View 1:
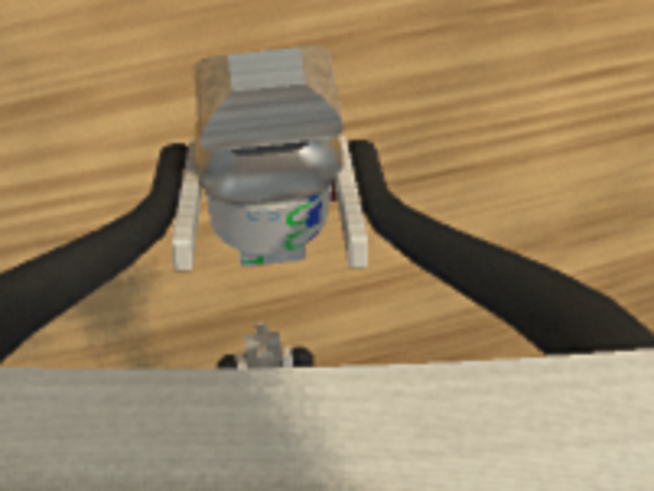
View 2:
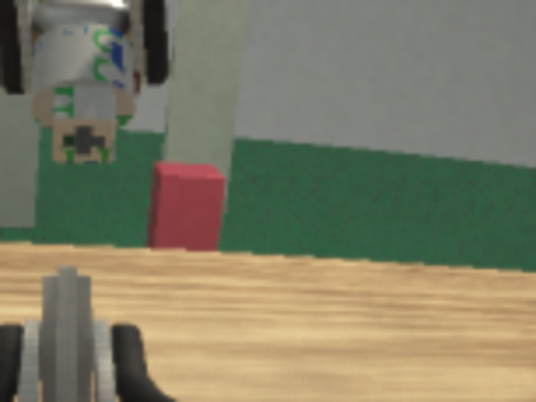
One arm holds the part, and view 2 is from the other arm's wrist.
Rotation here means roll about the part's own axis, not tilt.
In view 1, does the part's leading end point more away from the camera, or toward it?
away
